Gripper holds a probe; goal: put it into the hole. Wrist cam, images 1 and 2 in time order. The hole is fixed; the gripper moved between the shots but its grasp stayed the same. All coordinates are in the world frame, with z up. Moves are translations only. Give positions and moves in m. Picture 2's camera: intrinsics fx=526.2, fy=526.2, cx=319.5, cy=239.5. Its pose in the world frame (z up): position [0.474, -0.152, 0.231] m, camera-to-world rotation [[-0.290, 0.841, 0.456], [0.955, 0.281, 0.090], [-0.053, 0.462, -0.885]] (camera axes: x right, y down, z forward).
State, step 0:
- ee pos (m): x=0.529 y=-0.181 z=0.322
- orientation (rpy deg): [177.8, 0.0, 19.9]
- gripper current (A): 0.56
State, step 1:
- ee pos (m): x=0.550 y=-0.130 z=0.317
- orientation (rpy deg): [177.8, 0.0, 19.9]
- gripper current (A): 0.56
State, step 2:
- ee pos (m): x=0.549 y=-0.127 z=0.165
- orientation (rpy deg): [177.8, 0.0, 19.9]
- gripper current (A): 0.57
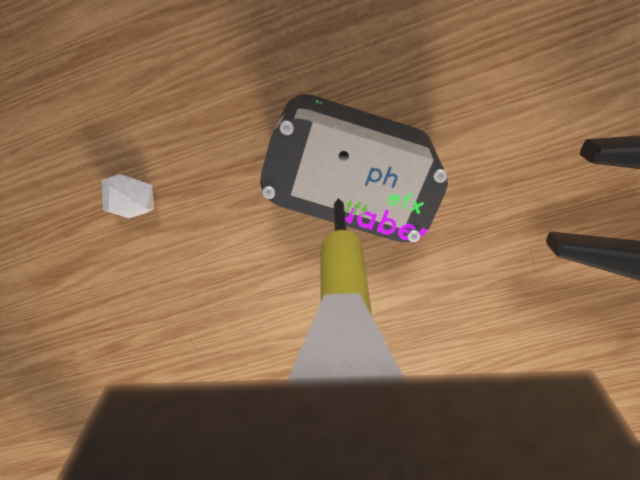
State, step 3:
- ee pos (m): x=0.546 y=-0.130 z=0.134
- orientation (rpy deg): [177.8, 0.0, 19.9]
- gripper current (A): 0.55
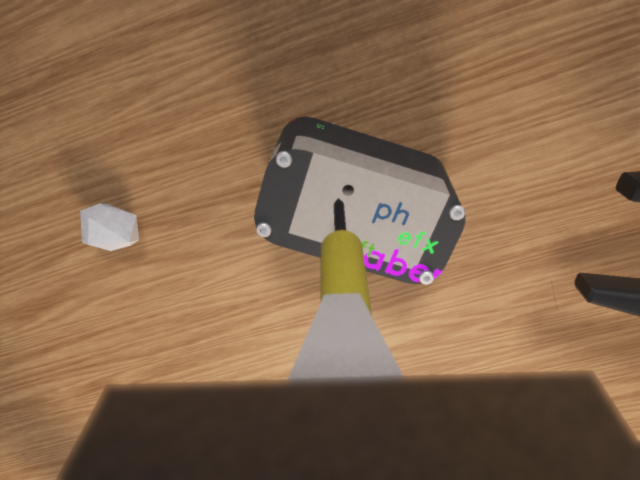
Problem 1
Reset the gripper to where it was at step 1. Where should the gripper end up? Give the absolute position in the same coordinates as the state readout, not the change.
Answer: x=0.550 y=-0.130 z=0.317
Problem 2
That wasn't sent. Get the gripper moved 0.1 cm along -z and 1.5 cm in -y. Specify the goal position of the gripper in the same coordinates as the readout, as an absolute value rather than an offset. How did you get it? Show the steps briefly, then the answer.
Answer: Now at x=0.546 y=-0.130 z=0.134
Move by x=0.000 y=-0.015 z=-0.001
x: 0.546 + 0.000 = 0.546
y: -0.130 - 0.015 = -0.145
z: 0.134 - 0.001 = 0.133
Answer: x=0.546 y=-0.145 z=0.133
